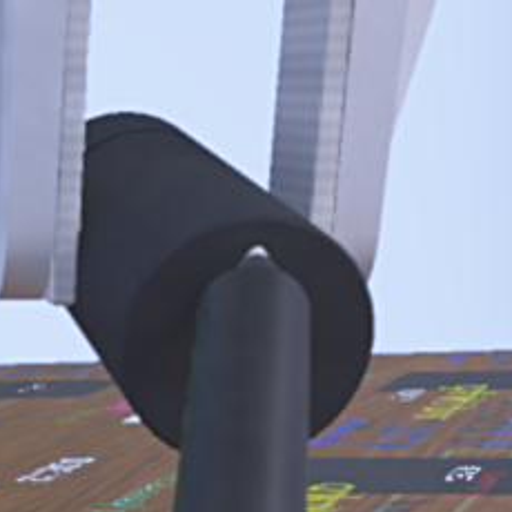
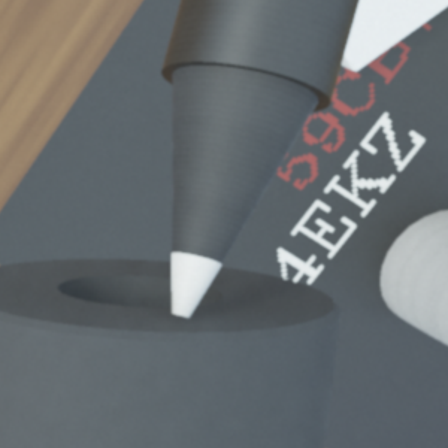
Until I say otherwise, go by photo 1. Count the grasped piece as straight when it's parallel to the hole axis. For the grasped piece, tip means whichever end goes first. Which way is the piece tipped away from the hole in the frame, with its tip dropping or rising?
rising
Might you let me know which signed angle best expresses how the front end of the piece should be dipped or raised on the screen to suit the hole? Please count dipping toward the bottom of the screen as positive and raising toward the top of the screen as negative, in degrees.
+12°
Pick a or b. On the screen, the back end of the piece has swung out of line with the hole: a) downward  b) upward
a
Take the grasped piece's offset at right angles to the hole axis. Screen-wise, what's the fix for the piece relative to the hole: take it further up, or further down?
Take it further down on the screen.
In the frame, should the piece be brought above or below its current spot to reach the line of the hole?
Below
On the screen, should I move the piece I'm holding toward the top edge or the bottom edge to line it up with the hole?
bottom
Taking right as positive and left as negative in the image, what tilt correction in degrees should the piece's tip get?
-15°
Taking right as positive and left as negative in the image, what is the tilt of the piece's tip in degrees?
15°
